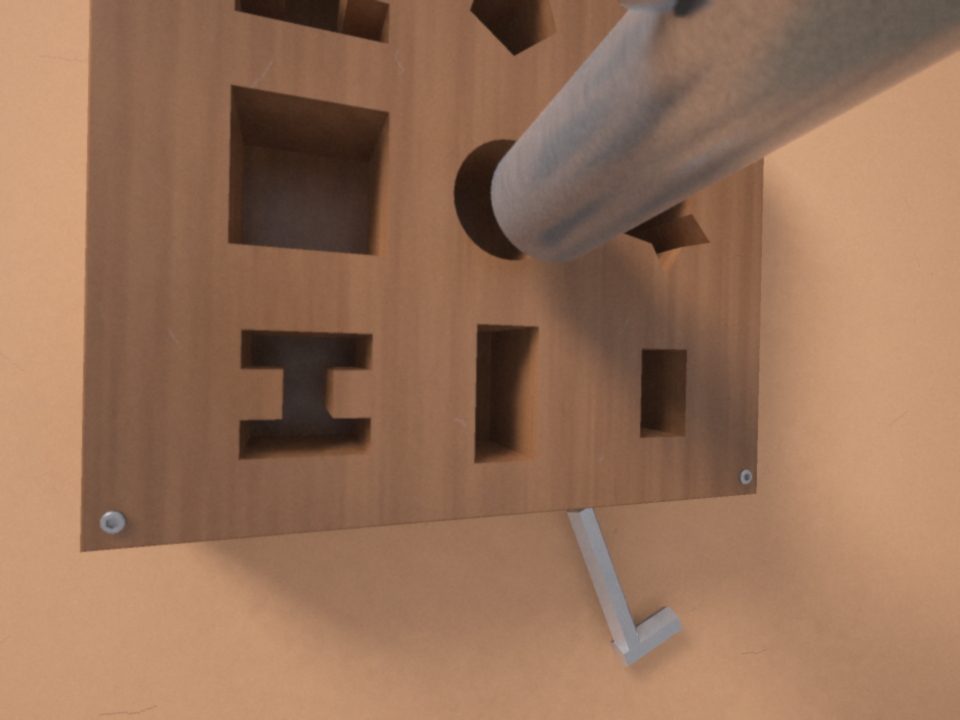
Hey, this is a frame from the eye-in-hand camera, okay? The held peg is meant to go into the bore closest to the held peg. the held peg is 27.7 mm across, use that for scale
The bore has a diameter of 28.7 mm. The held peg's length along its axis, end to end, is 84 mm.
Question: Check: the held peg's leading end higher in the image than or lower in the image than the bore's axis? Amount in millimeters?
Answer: lower, 3 mm

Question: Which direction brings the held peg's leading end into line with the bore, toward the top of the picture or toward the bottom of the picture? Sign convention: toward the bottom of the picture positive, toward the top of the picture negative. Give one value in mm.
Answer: -3

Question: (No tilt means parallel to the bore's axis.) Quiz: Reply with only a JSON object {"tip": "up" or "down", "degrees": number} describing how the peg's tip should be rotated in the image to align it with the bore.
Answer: {"tip": "up", "degrees": 6.3}

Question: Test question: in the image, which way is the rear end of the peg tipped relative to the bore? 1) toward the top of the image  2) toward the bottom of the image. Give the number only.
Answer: 1

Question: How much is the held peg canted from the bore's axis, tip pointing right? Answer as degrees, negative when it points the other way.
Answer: -0.7

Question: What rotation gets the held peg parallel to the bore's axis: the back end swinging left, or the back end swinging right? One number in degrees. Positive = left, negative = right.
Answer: +0.7
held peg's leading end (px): [549, 202]
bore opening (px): [511, 200]
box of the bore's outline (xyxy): [453, 139, 564, 260]
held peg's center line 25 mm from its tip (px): [614, 149]
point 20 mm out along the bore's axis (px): [549, 173]
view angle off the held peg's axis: 35.2 deg
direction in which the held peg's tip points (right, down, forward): [-0.35, 0.10, 0.93]
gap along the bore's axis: 11 mm
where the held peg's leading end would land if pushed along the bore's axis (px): [528, 214]
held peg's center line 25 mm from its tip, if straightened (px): [613, 164]
